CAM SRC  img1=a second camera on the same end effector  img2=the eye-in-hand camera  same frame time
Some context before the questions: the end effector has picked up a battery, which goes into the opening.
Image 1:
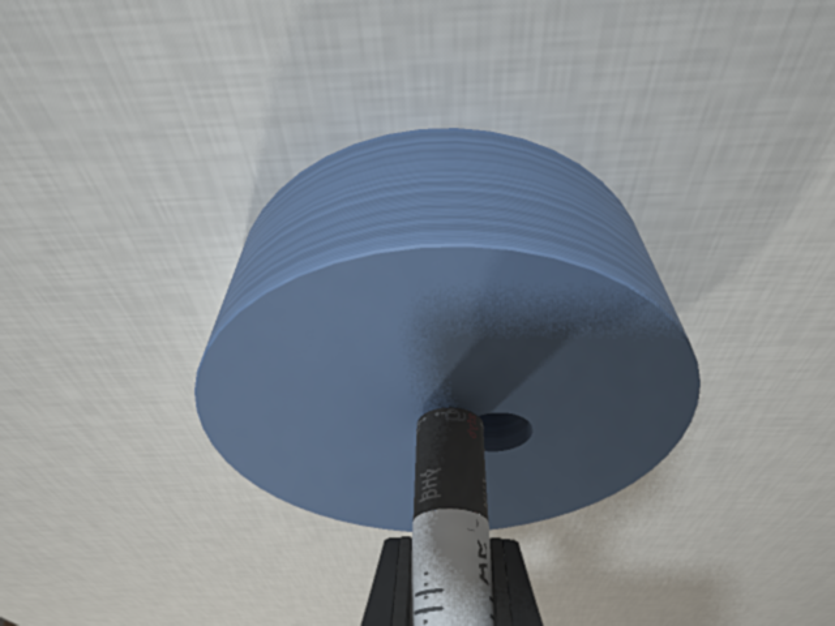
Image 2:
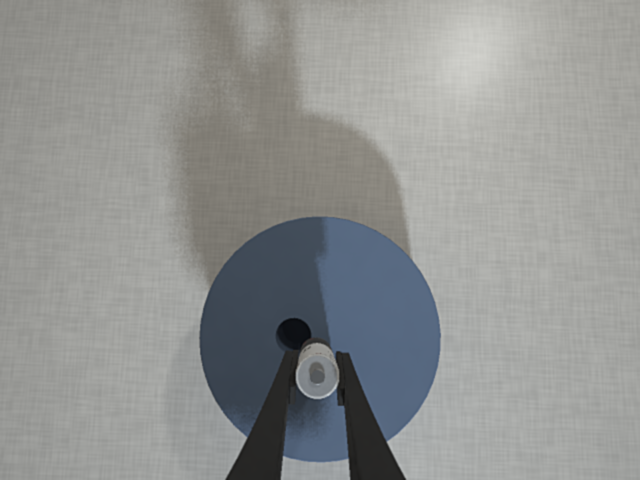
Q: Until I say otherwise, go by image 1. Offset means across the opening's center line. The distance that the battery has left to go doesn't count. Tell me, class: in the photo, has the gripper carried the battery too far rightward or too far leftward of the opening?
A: It has carried it too far leftward.
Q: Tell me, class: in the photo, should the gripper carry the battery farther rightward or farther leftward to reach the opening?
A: It should carry it farther rightward.
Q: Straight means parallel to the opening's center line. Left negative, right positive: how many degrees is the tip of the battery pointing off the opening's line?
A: 2°
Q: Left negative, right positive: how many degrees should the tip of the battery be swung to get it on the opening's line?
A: -2°
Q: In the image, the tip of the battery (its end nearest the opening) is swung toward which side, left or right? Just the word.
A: right
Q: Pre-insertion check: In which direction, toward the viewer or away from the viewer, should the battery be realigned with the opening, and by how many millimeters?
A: Away from the viewer, 7.8 mm
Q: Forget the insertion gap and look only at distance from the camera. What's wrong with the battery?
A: Too close to the camera.
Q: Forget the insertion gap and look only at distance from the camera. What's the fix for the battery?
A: Move it away from the camera.
